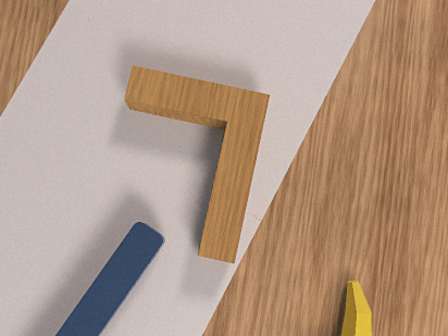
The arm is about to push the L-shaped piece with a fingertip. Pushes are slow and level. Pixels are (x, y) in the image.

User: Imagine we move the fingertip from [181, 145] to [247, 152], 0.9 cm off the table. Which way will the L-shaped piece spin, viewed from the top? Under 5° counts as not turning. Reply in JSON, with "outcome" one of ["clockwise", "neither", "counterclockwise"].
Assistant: {"outcome": "neither"}
